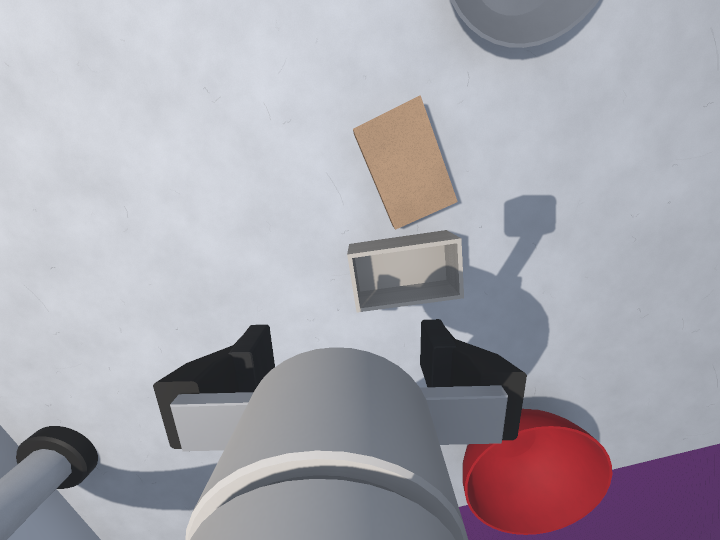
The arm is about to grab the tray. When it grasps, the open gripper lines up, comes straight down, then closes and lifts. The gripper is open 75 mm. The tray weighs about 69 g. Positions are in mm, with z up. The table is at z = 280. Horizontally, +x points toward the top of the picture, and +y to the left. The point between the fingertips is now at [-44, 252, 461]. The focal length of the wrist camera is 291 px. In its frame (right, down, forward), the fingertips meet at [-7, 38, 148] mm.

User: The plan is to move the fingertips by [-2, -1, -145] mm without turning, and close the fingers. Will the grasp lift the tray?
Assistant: Yes.
